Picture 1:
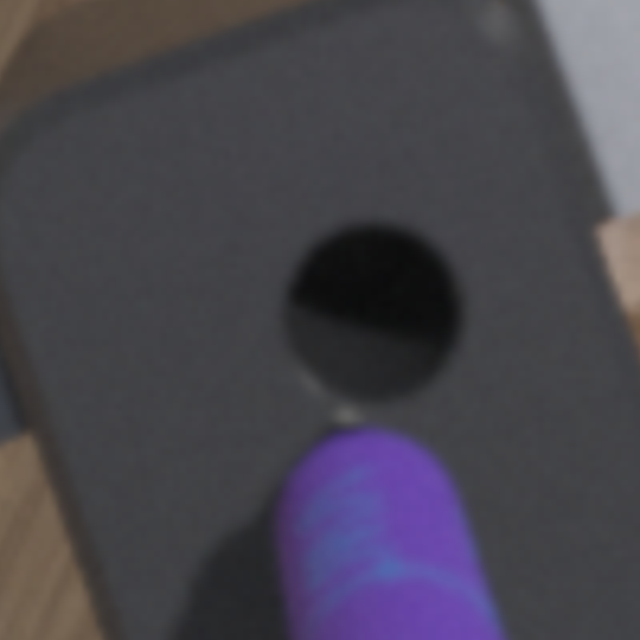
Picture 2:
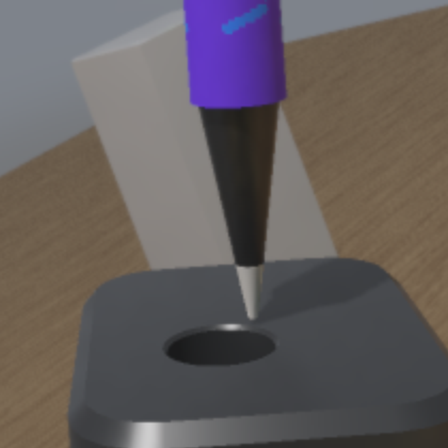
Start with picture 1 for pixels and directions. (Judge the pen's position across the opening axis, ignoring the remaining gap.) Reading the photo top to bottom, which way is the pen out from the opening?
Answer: Toward the bottom
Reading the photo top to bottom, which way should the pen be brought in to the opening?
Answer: Toward the top
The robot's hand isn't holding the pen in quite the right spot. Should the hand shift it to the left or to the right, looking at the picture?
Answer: It should shift it to the right.
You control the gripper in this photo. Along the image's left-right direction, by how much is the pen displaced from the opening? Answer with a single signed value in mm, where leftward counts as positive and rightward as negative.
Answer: +1.5 mm
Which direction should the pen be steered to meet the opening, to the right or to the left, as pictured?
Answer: It should be steered to the right.
